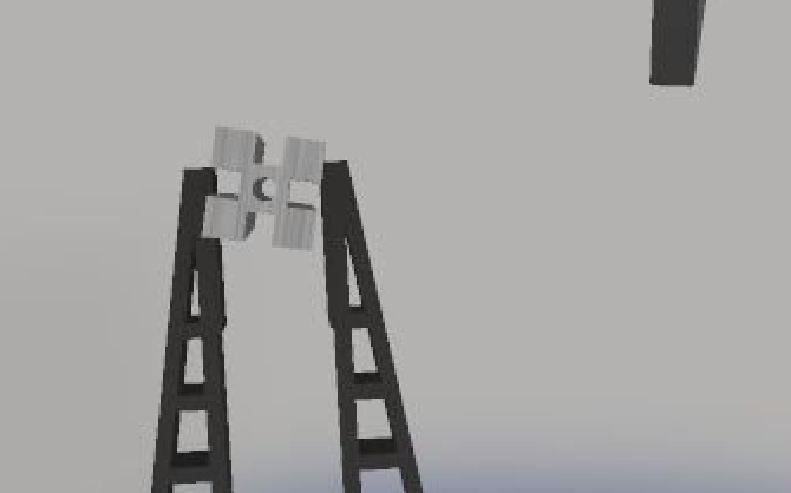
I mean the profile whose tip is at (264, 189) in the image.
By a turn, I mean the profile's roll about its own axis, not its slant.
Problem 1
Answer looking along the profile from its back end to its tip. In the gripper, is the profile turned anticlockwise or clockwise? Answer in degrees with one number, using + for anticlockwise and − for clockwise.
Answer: 11.0

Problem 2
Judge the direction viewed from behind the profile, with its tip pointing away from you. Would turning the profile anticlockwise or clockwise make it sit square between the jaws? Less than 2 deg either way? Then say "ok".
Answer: clockwise
